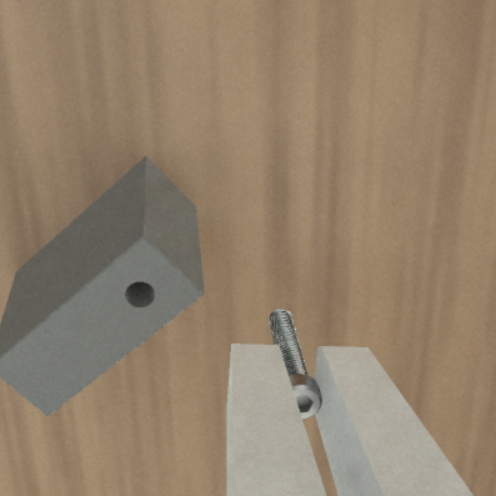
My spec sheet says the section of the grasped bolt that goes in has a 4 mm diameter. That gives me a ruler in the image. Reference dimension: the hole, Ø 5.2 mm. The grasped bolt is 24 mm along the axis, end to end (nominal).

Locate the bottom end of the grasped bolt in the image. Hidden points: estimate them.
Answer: (280, 318)
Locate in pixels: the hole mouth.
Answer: (140, 294)
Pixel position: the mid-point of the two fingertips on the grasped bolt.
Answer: (294, 370)
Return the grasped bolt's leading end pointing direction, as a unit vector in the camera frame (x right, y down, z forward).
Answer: [0.03, -0.51, 0.86]
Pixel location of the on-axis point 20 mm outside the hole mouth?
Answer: (137, 359)
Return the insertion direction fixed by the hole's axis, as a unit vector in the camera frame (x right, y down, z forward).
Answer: [0.03, -0.51, 0.86]
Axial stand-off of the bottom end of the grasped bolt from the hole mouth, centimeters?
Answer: 0.53 cm
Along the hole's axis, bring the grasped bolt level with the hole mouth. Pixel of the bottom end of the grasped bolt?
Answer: (276, 302)
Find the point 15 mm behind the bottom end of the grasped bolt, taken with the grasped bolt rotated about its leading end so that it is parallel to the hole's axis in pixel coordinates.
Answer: (292, 369)
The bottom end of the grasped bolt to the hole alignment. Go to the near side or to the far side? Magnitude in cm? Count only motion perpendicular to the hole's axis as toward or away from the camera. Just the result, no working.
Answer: 0.44 cm to the near side
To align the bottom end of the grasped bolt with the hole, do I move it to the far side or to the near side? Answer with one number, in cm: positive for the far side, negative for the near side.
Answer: -0.44
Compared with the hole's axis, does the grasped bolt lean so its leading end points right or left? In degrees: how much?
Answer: 0 deg
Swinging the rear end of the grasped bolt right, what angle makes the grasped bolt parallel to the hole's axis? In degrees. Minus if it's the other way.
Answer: 0
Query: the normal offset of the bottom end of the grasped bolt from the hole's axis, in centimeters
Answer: 2.36
